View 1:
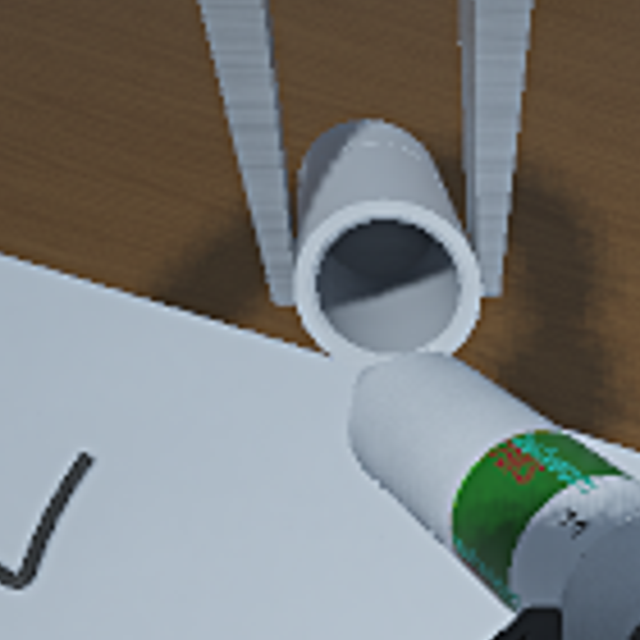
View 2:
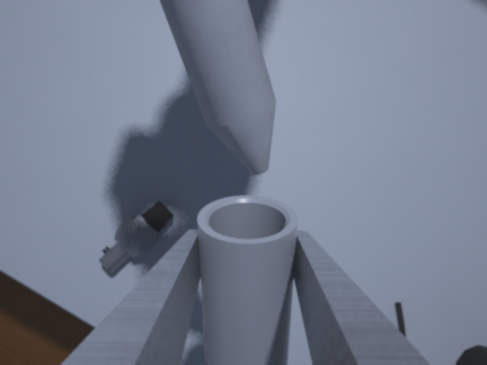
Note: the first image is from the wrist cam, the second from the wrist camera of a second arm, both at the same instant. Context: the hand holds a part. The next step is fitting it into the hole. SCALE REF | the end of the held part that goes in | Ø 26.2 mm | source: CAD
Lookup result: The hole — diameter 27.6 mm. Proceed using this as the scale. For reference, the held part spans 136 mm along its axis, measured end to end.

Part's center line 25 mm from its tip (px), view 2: [239, 108]
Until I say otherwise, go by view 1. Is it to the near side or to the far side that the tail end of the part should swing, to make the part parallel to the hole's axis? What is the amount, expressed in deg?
Near side, 1 degree
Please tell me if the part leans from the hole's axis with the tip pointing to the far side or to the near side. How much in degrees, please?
Near side, 1 degree
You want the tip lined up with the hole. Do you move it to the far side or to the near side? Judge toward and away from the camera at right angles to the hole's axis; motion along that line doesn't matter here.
Near side
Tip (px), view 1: [372, 382]
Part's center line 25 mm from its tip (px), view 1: [423, 423]
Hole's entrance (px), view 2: [247, 216]
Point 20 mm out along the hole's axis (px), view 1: [395, 320]
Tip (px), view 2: [260, 171]
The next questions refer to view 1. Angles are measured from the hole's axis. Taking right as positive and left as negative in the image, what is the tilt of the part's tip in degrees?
-18°
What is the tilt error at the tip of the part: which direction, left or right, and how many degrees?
Left, 18°
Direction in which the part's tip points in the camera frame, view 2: [0.31, 0.87, 0.37]
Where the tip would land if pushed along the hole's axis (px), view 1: [370, 362]
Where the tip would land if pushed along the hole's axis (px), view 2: [259, 198]
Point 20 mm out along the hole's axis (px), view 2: [247, 163]
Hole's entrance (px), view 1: [390, 290]
